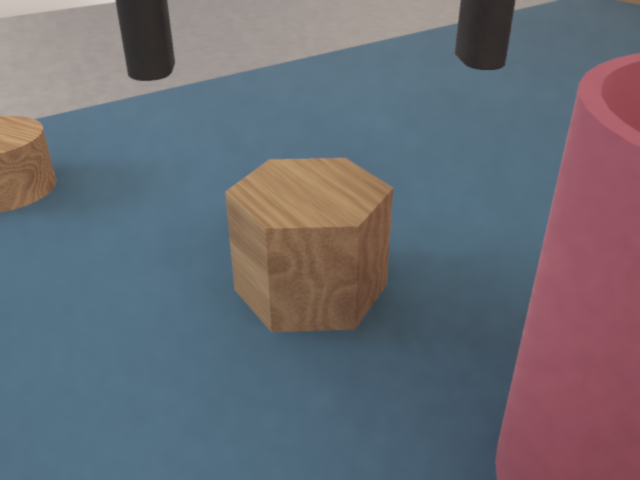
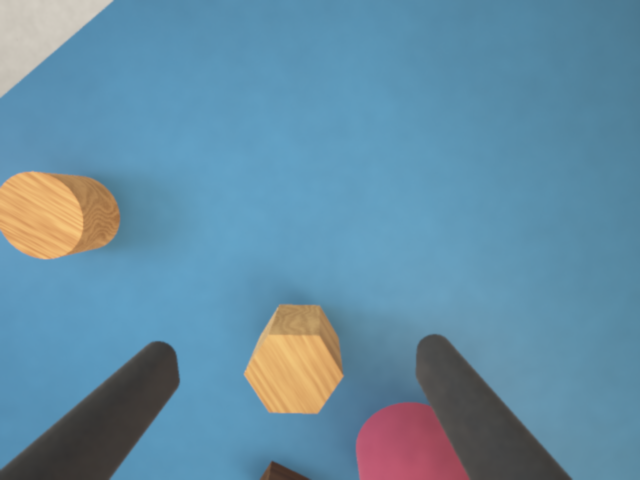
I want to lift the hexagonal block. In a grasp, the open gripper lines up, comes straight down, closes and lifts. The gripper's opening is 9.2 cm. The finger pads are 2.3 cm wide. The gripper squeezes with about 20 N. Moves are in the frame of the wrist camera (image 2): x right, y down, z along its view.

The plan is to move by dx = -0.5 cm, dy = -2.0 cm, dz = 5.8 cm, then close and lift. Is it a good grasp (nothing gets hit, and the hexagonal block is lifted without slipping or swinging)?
No

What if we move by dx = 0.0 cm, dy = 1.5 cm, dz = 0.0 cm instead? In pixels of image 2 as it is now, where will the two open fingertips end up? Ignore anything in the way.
[179, 404] and [415, 398]

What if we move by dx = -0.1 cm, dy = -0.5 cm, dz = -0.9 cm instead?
[163, 364] and [421, 357]

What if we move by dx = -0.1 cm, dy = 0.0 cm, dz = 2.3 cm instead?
[204, 343] and [396, 338]
